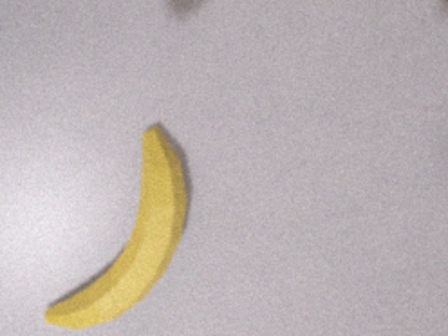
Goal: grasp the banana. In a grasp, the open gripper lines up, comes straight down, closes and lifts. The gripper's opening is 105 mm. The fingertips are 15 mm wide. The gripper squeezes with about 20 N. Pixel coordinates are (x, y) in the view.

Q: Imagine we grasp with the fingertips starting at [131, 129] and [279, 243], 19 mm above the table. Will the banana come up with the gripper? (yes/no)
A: no
